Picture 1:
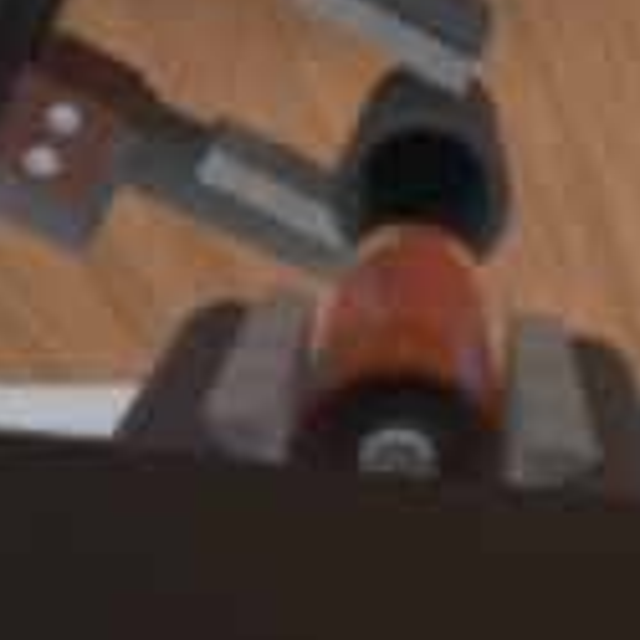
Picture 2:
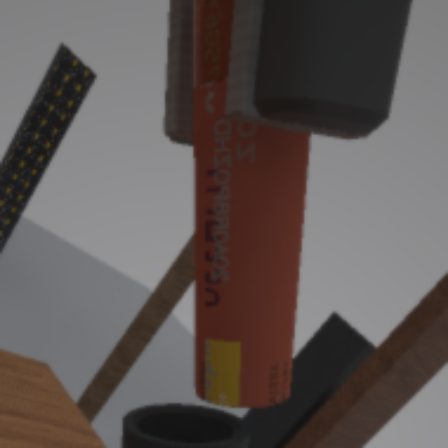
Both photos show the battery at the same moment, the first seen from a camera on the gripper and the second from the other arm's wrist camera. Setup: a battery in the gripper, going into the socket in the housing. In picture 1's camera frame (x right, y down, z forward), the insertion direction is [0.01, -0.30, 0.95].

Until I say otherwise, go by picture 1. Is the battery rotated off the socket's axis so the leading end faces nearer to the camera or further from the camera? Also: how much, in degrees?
5° further
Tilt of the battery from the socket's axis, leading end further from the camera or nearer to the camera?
Further
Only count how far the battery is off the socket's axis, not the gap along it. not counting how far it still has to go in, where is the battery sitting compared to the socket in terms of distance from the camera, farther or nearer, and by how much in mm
farther, 13.0 mm
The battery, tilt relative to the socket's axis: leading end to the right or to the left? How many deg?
0°
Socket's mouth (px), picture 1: (421, 198)
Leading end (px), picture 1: (411, 291)
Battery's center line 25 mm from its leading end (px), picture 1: (407, 335)
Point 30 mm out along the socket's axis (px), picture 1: (415, 255)
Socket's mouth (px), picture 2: (186, 423)
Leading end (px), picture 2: (241, 393)
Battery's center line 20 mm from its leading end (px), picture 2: (245, 299)
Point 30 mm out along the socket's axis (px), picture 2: (197, 276)
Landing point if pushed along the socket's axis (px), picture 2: (238, 419)
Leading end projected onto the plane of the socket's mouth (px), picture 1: (412, 278)
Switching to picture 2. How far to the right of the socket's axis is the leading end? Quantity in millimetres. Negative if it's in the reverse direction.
11.6
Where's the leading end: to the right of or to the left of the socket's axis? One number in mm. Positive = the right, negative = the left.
11.6
